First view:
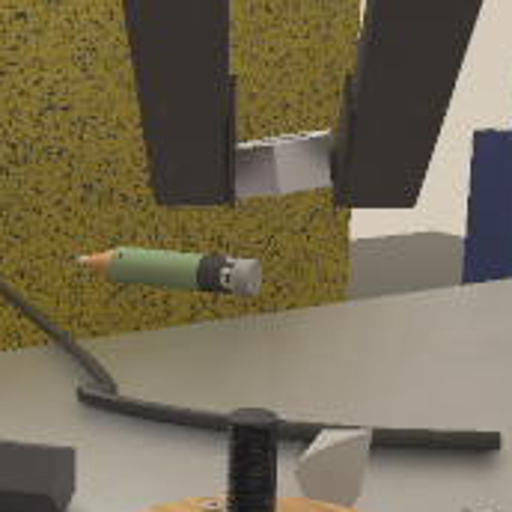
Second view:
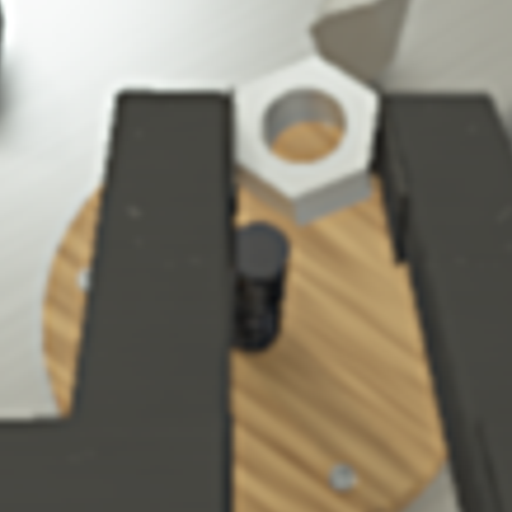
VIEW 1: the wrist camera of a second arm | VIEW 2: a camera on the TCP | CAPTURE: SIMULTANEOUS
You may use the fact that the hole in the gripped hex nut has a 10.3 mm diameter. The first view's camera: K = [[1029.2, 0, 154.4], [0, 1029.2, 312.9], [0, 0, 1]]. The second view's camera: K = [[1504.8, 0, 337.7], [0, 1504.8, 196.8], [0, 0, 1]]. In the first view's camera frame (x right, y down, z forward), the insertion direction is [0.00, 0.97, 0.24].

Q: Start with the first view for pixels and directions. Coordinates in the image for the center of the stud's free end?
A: [253, 415]
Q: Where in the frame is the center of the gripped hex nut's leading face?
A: [288, 188]
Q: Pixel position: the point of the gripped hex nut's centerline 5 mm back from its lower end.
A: [284, 159]
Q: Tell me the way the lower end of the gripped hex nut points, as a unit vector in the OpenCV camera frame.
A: [0.17, 0.96, 0.21]
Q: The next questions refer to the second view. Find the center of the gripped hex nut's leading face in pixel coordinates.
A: [311, 158]
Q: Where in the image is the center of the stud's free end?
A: [258, 248]
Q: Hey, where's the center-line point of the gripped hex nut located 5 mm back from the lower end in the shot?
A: [306, 139]
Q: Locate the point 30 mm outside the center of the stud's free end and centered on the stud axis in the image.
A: [265, 158]
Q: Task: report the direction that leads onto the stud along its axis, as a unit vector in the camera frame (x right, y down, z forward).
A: [-0.08, 0.43, 0.90]
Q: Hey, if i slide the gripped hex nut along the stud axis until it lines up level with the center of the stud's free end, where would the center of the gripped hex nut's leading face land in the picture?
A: [292, 293]
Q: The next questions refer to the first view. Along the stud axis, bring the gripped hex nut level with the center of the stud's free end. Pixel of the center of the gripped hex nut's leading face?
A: [280, 429]
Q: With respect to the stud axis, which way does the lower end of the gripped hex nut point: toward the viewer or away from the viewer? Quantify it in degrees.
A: 0 deg
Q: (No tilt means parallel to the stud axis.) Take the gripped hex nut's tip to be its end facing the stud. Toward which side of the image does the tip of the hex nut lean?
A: Right
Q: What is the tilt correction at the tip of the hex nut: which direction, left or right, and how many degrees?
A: Left, 10°
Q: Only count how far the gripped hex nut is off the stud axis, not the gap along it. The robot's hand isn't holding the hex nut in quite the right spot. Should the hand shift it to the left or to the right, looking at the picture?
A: It should shift it to the left.
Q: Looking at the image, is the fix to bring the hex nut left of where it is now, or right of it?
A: The fix is to bring it left.
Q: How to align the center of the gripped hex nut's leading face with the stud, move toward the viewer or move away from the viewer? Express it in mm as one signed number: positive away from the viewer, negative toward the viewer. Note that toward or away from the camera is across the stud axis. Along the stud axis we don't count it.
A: +7.1
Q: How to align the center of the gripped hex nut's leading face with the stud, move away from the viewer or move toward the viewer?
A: Away
